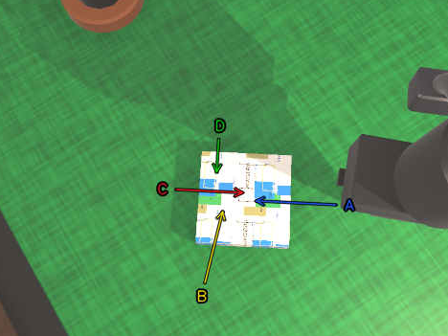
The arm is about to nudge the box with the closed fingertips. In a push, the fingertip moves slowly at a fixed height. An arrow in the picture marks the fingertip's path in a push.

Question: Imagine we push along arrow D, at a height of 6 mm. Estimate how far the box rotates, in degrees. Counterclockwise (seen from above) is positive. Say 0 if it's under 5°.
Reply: 14
